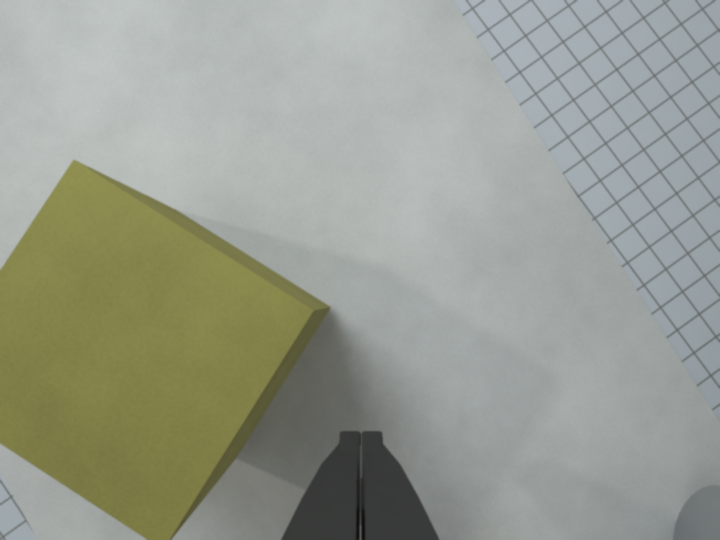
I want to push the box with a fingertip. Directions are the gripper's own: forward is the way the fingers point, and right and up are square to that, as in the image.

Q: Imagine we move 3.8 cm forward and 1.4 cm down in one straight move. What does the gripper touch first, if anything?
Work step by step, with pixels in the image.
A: Path of the gripper's tip: (361, 445) to (361, 417)
Height above the table: 6.3 cm to 2.3 cm
Nothing is in the way.
Answer: Nothing

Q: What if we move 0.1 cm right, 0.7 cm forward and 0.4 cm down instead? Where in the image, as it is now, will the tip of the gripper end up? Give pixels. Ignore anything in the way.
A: (364, 443)

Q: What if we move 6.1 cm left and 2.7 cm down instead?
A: (166, 518)
